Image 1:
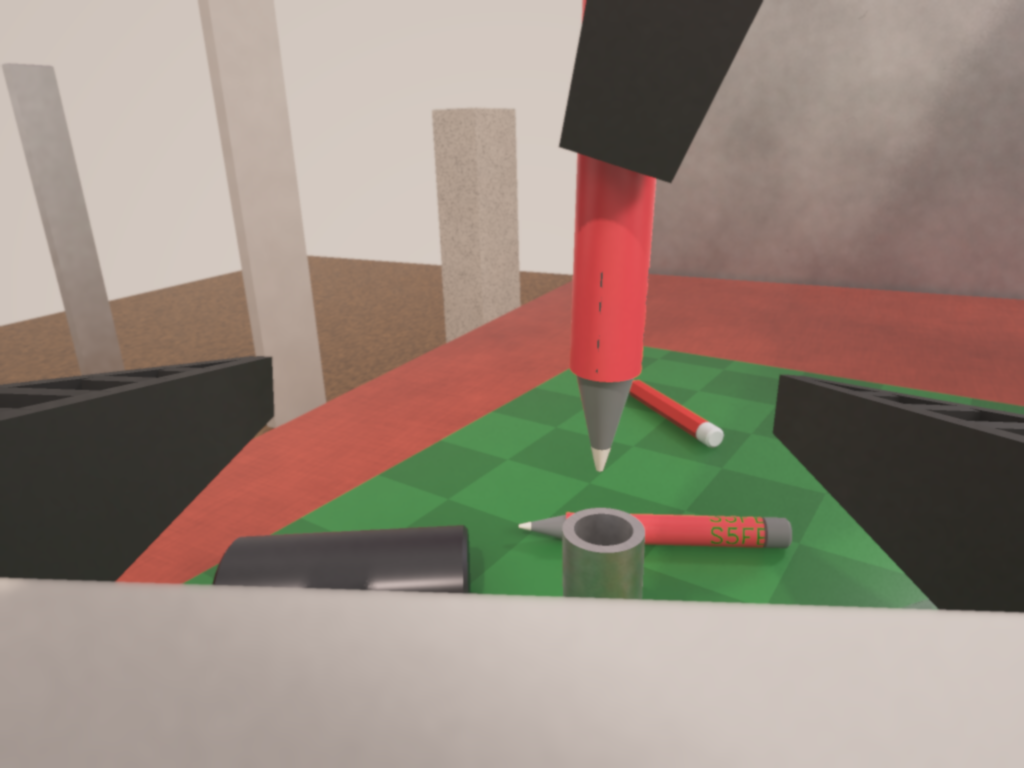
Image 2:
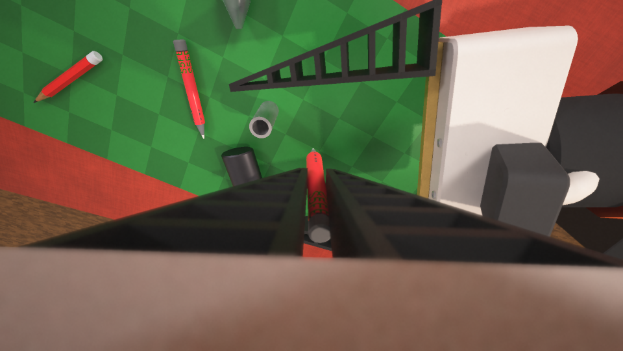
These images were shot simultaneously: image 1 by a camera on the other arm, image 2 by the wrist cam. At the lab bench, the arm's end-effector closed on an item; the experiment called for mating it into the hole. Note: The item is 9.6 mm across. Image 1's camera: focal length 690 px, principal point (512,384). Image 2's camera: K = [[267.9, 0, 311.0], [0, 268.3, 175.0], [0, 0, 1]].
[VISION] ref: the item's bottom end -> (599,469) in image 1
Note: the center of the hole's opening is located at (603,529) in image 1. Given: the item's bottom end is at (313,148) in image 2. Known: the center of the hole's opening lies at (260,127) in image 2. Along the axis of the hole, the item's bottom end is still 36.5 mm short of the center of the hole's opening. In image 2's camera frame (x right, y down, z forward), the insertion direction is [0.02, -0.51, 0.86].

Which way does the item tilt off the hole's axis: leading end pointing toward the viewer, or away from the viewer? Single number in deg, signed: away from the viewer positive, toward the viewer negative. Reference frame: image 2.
3
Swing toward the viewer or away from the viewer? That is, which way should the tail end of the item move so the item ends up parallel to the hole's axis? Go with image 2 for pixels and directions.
Away
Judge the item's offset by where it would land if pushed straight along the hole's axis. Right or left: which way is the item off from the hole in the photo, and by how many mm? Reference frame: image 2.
Right, 41.1 mm
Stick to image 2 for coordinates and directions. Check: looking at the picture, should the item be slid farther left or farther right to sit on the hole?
Farther left
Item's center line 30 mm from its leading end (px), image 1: (611,264)
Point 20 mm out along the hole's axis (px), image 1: (605,446)
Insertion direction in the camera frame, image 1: [0.03, 0.94, 0.35]
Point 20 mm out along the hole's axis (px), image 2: (255,137)
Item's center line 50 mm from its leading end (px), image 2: (316,186)
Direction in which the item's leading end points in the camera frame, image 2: [-0.03, -0.48, 0.88]
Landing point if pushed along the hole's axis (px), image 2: (313,129)
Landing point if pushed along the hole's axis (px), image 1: (595,670)
